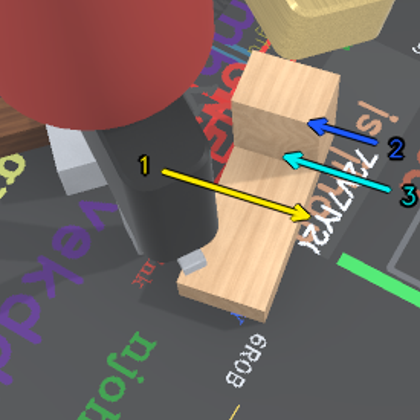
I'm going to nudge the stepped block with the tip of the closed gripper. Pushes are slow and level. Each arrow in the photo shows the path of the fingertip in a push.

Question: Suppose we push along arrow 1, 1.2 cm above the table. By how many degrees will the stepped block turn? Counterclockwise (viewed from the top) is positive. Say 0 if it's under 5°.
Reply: 50
